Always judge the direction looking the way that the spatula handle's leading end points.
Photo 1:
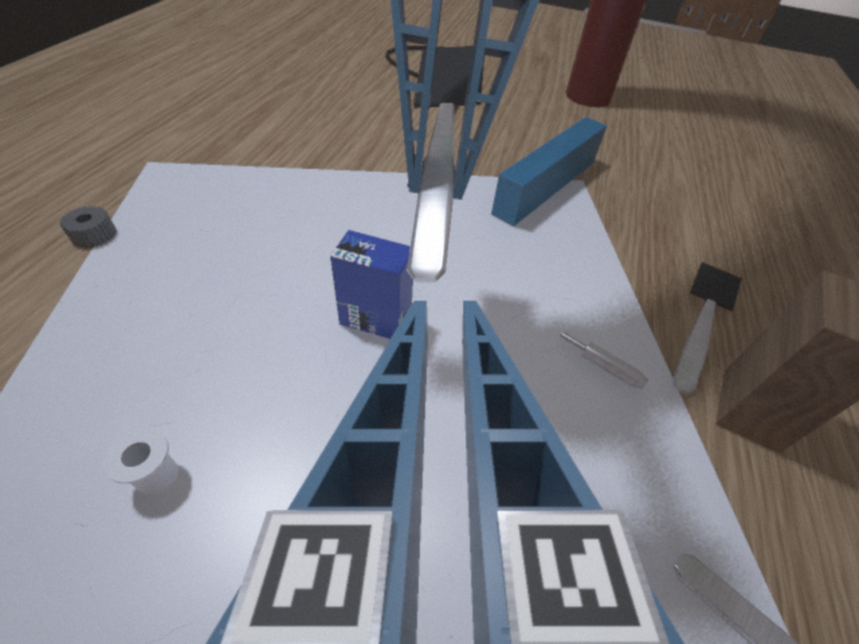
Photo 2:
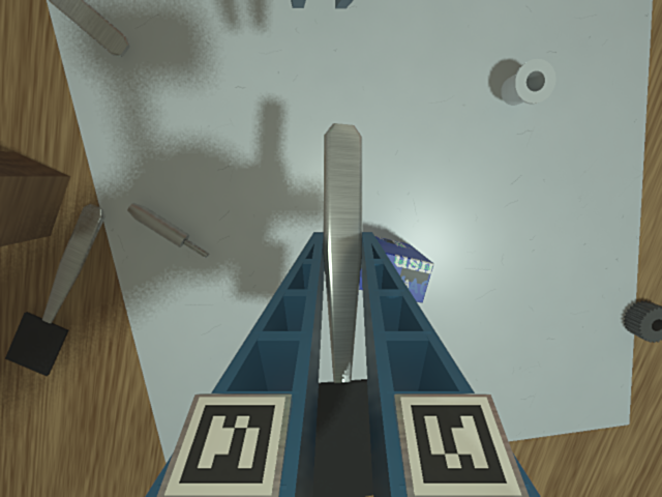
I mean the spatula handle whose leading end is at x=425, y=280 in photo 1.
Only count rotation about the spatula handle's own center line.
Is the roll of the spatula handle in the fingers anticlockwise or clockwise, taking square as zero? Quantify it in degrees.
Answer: 14° clockwise
